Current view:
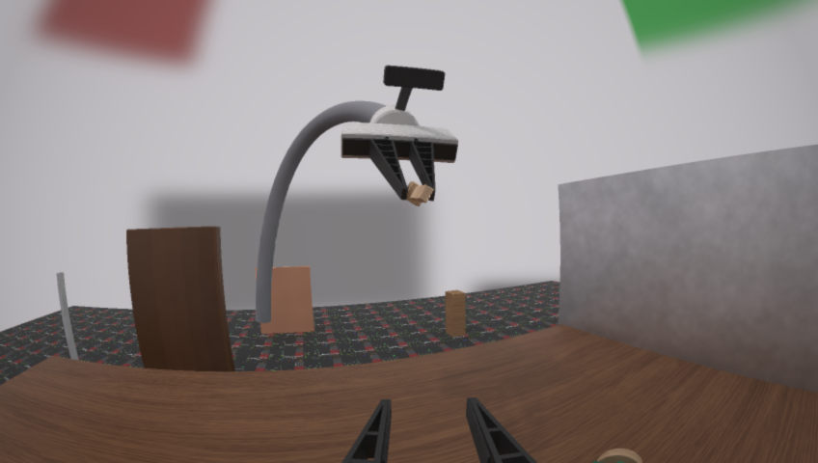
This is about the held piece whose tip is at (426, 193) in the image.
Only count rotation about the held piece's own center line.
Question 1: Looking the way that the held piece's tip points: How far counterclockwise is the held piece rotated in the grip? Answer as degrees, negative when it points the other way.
29
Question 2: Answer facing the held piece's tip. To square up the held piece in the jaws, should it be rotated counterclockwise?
Yes
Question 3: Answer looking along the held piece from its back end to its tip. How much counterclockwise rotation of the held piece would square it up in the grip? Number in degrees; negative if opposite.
-29
